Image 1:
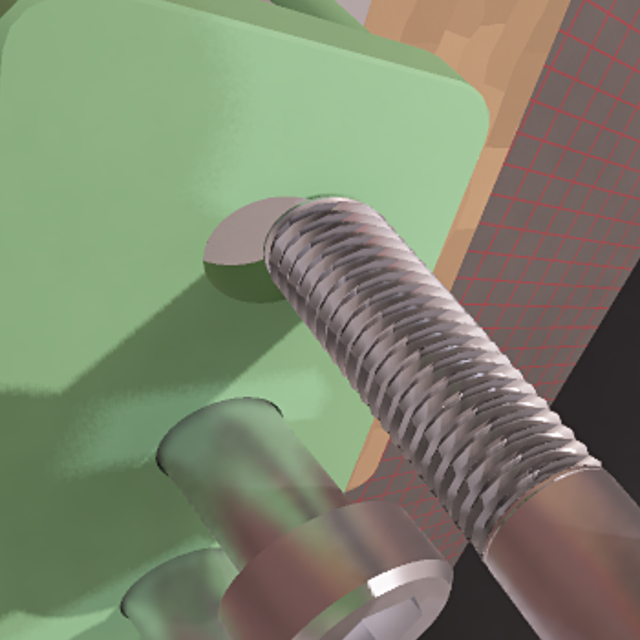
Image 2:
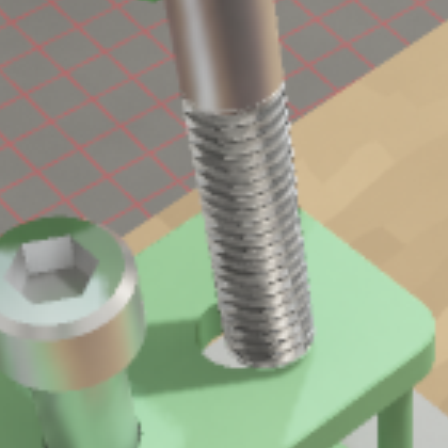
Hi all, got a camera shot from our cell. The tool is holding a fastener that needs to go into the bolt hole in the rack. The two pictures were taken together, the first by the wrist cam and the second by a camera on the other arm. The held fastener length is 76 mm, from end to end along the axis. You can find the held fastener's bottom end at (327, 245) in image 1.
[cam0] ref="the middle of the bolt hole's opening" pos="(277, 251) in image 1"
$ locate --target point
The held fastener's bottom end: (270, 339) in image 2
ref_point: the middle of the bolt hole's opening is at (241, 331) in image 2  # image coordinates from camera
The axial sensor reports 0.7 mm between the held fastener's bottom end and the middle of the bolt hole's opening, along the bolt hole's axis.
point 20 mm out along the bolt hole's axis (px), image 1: (397, 386)
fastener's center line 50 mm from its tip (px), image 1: (634, 622)
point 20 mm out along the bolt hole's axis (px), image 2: (228, 218)
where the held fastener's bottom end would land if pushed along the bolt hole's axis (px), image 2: (270, 342)
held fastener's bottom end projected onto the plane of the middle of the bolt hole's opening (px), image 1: (323, 241)
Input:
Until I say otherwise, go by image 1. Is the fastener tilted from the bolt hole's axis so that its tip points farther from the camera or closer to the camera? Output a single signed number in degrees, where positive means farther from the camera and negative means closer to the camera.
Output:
5
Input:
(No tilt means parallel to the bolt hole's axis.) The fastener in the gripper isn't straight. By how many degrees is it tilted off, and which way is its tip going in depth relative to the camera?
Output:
5°, tip away from the camera
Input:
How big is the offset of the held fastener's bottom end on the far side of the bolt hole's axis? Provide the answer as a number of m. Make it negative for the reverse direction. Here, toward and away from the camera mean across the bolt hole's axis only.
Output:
0.0019
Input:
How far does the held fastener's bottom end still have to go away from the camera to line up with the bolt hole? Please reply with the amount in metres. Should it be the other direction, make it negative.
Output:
-0.0019
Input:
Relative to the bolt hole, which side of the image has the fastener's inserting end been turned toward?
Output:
Right
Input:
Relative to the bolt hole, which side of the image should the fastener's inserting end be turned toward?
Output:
Left
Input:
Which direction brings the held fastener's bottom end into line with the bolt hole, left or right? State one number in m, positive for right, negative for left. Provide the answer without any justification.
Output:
-0.0038
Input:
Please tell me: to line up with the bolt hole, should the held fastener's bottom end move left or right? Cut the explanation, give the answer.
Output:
left
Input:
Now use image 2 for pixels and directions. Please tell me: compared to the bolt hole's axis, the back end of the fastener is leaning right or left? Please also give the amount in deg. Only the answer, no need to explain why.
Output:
left, 2°
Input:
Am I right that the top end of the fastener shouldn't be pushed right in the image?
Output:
No
